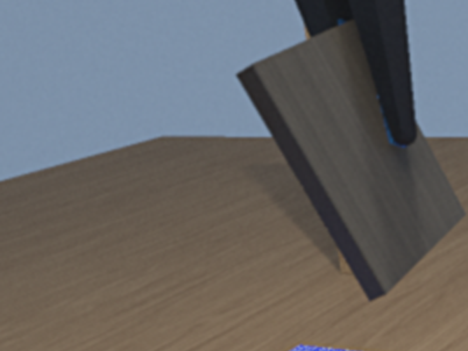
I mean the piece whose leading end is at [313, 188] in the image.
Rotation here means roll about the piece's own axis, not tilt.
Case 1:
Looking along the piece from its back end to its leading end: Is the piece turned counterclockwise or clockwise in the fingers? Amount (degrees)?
0°
